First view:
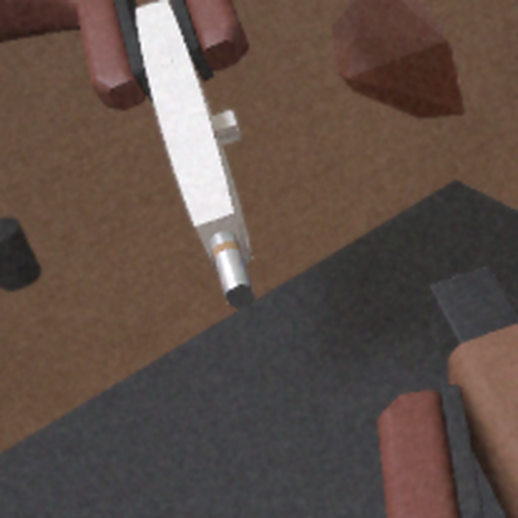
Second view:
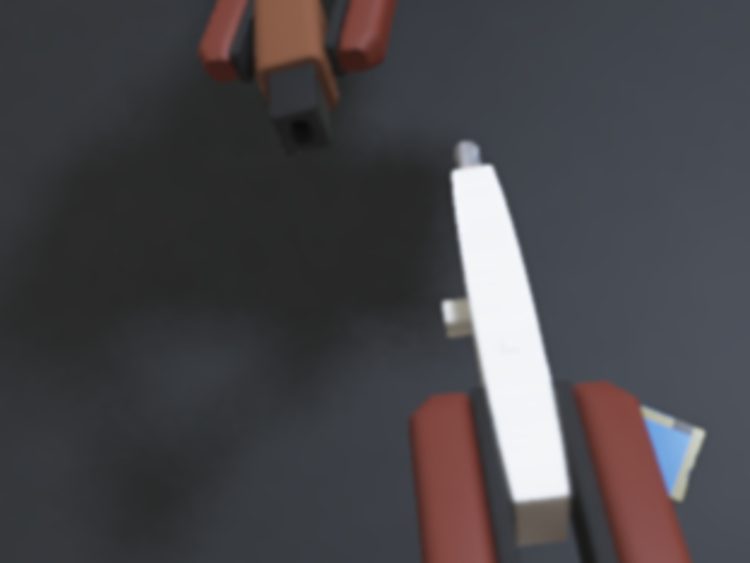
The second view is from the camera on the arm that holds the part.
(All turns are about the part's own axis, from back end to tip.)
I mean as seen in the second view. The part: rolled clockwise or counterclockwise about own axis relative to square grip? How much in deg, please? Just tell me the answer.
5 degrees counterclockwise

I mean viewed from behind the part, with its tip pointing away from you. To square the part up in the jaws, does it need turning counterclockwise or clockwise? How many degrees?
5 degrees clockwise
